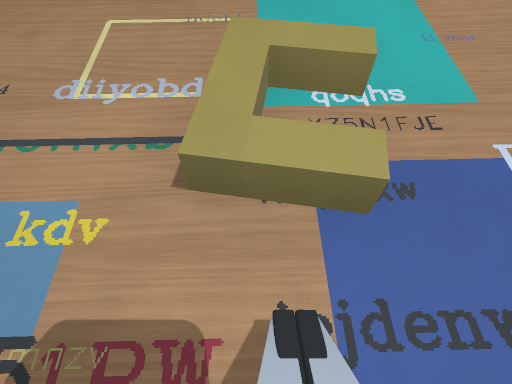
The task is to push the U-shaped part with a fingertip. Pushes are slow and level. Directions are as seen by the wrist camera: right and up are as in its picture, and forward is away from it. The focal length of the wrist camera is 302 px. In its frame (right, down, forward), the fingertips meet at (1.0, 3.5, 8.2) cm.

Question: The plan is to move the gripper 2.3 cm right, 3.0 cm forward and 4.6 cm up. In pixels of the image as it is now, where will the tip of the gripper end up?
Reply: (346, 164)

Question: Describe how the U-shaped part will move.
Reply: It slides, and turns counterclockwise by about 10° (seen from above).
